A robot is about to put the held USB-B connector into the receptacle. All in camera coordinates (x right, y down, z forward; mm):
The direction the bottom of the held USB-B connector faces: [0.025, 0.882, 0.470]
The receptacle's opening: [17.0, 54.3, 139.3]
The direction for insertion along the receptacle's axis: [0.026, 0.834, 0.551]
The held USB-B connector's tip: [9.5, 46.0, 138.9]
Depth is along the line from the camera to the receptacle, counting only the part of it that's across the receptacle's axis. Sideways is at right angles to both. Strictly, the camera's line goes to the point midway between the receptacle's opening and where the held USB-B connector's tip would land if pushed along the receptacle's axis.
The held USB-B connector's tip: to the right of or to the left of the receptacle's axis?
left

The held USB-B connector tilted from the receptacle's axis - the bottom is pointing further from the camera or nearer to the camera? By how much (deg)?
nearer, 5.4 degrees

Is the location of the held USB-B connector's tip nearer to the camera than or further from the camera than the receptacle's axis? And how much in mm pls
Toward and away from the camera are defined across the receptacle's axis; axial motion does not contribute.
further, 3.3 mm

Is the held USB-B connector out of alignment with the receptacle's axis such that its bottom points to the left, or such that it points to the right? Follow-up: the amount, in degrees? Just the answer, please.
right, 0.6 degrees
